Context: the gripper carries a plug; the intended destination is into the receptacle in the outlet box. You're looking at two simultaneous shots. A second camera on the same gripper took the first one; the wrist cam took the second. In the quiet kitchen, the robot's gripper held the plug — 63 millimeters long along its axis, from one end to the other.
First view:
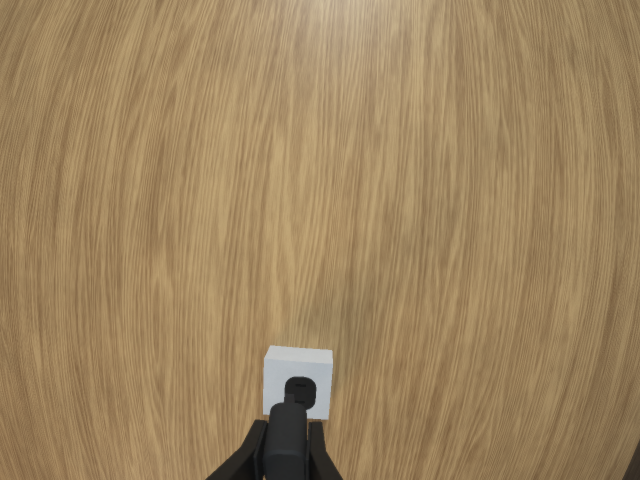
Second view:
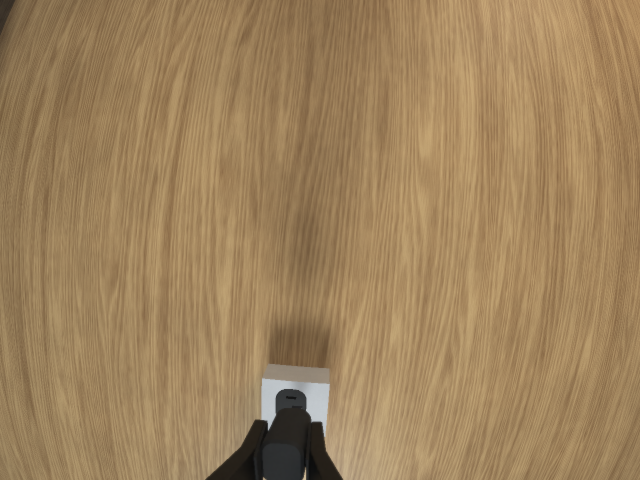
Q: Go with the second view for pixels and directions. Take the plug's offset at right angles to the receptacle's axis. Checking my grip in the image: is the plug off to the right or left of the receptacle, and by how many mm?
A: Right, 5.4 mm

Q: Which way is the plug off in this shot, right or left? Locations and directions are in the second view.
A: It's off to the right.

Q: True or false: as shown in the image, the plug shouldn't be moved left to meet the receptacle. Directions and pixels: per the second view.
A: False

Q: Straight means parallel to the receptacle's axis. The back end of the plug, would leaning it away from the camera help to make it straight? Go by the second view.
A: Yes

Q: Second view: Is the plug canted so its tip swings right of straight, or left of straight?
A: Right

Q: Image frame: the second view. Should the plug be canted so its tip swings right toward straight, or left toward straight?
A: Left

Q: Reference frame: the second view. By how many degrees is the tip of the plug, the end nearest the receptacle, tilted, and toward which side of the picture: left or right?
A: 4° to the right
